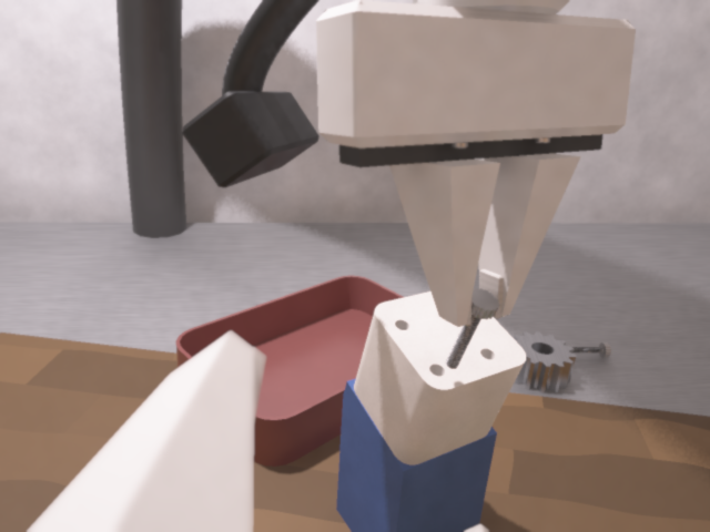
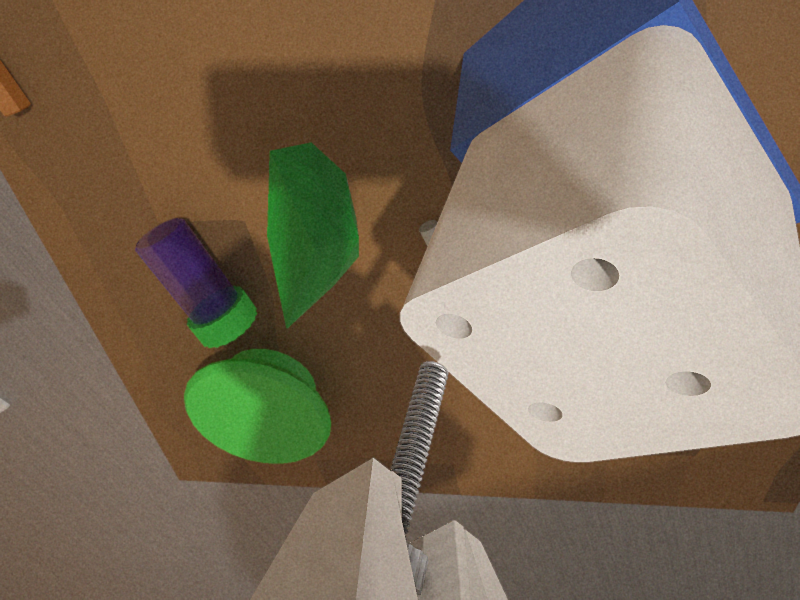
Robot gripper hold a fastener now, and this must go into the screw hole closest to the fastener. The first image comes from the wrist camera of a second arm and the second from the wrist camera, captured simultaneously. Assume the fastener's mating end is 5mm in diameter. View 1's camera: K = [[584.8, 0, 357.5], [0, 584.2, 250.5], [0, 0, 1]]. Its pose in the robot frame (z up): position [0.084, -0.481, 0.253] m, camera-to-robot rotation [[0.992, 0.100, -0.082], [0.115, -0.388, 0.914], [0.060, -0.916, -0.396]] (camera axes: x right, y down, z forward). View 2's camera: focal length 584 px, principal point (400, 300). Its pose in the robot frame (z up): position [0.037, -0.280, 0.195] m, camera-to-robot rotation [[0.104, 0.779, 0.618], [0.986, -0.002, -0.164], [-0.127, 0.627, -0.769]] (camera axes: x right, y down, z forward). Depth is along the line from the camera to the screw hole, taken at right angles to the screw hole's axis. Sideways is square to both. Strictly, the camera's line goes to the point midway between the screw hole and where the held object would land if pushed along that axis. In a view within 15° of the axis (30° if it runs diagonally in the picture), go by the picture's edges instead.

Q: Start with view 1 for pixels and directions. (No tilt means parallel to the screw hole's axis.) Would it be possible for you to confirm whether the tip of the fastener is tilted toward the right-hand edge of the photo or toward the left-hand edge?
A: It is tilted toward the left-hand edge.

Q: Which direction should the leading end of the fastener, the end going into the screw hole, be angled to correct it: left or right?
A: right

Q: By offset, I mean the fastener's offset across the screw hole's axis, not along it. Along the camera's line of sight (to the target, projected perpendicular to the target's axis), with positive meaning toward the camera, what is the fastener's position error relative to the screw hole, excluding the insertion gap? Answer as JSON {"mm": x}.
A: {"mm": 0.9}

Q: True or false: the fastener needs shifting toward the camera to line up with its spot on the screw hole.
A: False

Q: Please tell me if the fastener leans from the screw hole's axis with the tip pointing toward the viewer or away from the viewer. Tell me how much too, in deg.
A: Toward, 2.9°
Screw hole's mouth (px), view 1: (437, 370)
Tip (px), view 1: (451, 364)
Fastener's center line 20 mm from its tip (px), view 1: (469, 326)
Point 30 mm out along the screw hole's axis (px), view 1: (459, 314)
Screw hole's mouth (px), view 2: (453, 326)
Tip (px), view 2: (434, 368)
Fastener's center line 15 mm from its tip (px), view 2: (411, 452)
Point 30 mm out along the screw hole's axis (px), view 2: (398, 494)
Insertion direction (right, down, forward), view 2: [0.31, -0.73, 0.62]
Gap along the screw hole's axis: 0.64 cm
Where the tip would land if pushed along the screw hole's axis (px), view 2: (444, 339)
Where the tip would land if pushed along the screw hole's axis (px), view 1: (446, 376)
